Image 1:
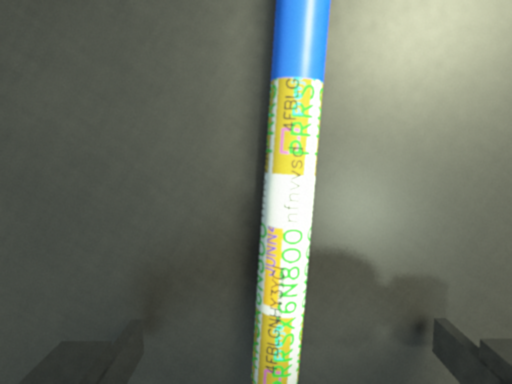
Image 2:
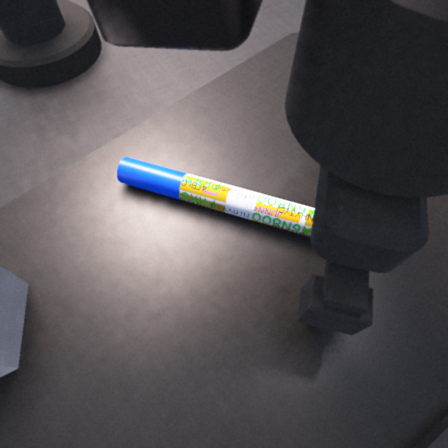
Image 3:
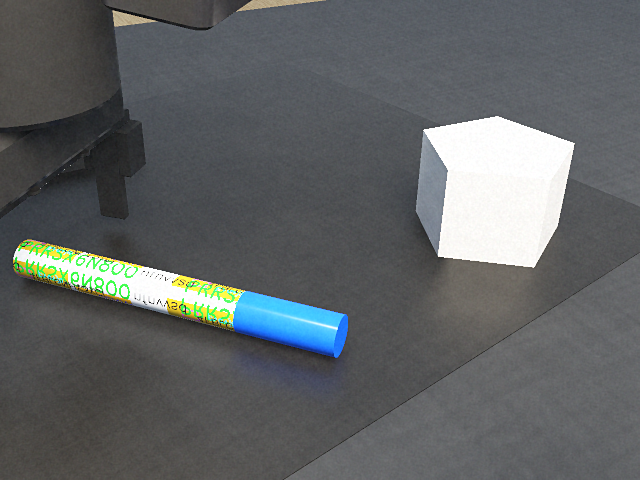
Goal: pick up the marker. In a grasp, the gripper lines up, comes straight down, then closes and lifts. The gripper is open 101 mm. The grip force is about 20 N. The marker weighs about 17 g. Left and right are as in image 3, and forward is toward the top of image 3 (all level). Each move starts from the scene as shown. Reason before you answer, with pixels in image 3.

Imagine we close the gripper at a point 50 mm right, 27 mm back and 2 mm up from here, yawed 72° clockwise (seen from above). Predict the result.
Open fingertips: (27, 313) and (293, 313)
Their height above the table: 7 mm
Way in: a finger hits the marker at (295, 304).
Answer: A finger hits the marker on the way in.

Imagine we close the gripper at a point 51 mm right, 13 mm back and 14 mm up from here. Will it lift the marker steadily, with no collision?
Open fingertips: (102, 345) and (218, 207)
Their height above the table: 19 mm
Way in: clear.
Between the pads: nothing. They close 3 mm short of it.
Answer: No.

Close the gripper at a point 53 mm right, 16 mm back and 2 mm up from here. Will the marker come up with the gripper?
Open fingertips: (109, 378) and (221, 234)
Their height above the table: 7 mm
Way in: clear.
The fingers overlap it by 9 mm from their tips.
Width at the pads: 16 mm
Once gripped, the pads press on it head-on.
Weight: about 17 g
Center of mass: (174, 294), 1 mm horizontally from the middle of where it's gripped
The pads can hold that.
Answer: Yes.

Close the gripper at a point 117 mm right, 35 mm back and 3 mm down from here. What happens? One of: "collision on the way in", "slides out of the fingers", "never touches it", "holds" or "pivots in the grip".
Open fingertips: (296, 430) and (368, 267)
Their height above the table: 3 mm
Way in: clear.
The fingers overlap it by 13 mm from their tips.
Width at the pads: 15 mm
Once gripped, the pads press on it head-on.
Weight: about 17 g
Center of mass: (174, 294), 67 mm horizontally from the middle of where it's gripped
The pads can hold that.
Answer: holds

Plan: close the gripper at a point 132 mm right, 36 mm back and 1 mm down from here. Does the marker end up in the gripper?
Open fingertips: (342, 430) and (403, 266)
Their height above the table: 5 mm
Way in: clear.
Between the pads: nothing. They close 5 mm to the side of it.
Answer: No
